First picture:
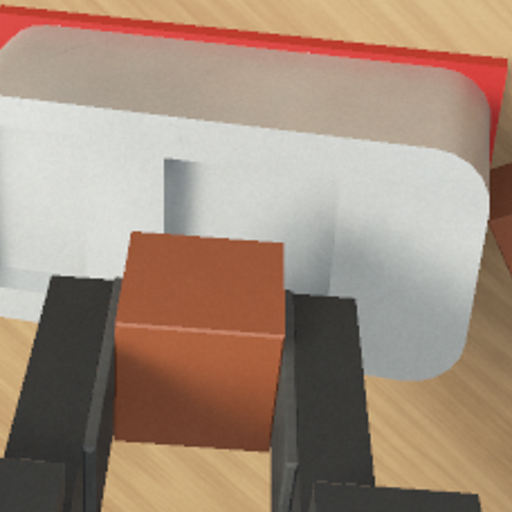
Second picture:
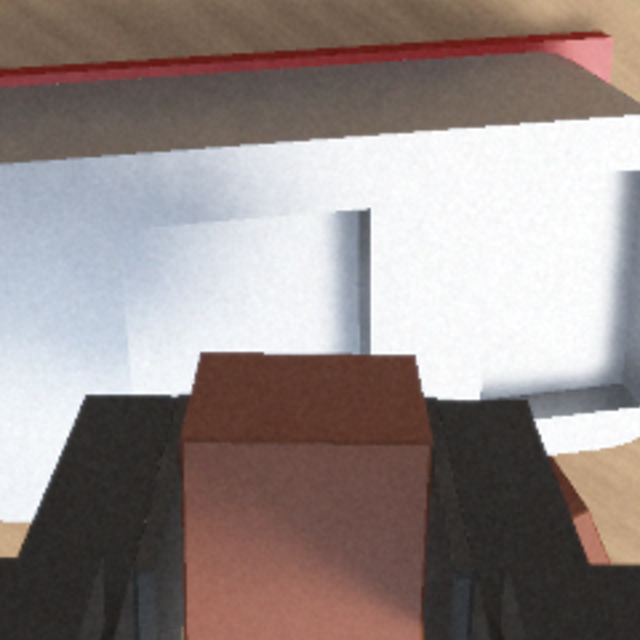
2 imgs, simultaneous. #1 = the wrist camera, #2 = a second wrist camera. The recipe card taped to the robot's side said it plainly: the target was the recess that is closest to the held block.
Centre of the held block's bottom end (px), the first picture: (203, 294)
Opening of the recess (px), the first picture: (246, 245)
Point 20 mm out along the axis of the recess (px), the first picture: (223, 305)
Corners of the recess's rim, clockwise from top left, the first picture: (163, 157), (340, 180), (325, 328), (163, 303)
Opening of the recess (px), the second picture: (251, 333)
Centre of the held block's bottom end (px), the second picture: (306, 449)
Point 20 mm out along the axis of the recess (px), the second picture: (276, 407)
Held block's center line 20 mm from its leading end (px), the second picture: (305, 538)
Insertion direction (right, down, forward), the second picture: [-0.21, -0.40, 0.89]
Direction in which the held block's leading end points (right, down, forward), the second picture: [-0.02, -0.33, 0.94]
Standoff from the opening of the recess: 23.4 mm
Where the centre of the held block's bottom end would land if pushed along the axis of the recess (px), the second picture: (274, 359)
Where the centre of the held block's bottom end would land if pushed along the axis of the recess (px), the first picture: (232, 224)
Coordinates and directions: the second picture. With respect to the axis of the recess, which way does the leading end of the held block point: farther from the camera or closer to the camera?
Farther
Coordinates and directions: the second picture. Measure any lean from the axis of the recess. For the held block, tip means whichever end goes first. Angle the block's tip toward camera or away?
toward
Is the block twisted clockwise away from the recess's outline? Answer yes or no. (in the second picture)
Yes
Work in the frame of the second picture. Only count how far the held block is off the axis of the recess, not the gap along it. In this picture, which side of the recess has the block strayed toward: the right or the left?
It has strayed toward the right.
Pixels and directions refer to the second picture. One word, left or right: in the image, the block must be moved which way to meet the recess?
left
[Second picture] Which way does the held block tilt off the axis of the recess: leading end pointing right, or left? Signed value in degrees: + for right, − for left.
9
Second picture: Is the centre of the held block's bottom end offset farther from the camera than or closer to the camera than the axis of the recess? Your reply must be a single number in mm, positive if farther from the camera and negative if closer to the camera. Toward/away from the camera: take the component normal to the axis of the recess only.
4.6
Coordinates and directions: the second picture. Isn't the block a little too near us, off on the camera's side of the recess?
No
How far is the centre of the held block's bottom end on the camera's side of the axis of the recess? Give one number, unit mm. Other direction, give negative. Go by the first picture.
3.1
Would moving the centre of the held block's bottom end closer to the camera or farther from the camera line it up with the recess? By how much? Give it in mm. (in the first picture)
Farther, 3.1 mm
